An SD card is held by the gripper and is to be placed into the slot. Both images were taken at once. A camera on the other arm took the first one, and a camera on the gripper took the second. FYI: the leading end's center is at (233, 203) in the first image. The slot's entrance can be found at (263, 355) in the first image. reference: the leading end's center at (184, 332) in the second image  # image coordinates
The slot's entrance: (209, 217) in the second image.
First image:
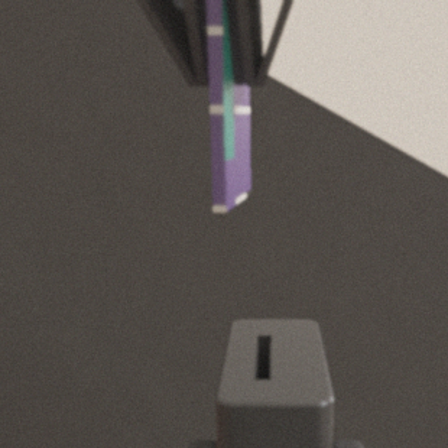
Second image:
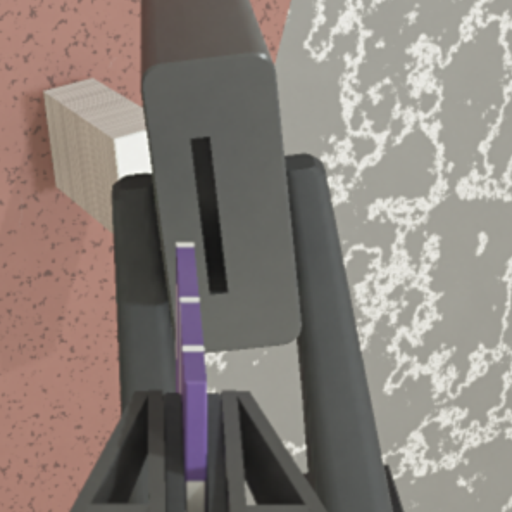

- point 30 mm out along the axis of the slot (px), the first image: (262, 194)
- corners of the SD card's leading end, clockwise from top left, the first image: (213, 212), (239, 194), (250, 195), (226, 212)
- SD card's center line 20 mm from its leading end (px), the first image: (231, 77)
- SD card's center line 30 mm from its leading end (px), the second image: (194, 478)
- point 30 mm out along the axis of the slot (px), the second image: (222, 314)
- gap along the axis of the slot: 28.8 mm
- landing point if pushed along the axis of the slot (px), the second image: (178, 236)
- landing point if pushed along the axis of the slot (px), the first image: (236, 360)

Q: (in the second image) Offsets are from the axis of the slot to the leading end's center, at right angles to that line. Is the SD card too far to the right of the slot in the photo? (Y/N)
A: N

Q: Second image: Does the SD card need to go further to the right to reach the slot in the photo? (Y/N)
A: Y

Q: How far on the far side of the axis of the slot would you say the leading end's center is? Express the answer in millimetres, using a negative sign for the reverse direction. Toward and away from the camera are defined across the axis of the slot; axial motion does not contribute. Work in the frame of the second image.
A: 2.6

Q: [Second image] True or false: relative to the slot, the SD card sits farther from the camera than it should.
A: True

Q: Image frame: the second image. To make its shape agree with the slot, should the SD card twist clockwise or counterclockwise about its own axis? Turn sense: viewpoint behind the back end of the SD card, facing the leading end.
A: counterclockwise

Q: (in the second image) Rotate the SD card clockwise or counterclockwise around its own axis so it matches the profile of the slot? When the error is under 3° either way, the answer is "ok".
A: counterclockwise
